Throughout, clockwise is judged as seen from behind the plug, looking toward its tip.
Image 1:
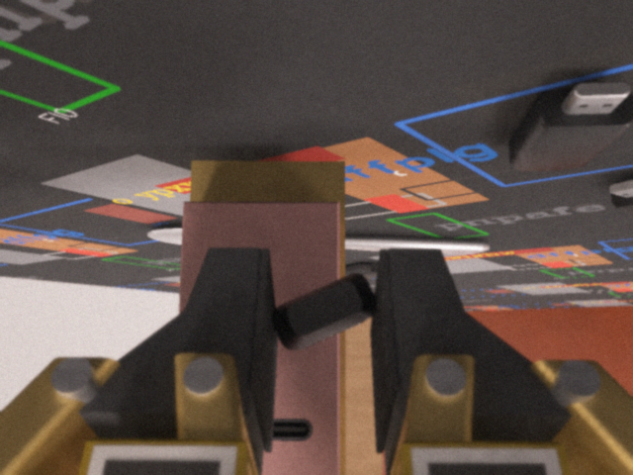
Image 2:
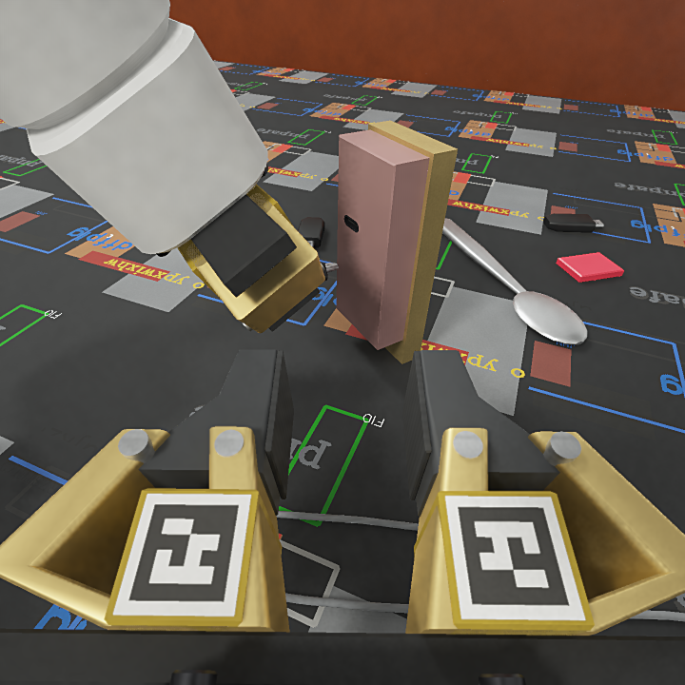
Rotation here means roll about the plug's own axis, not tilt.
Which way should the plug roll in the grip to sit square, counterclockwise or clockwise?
clockwise
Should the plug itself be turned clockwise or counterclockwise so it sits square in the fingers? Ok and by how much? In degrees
clockwise, 24°
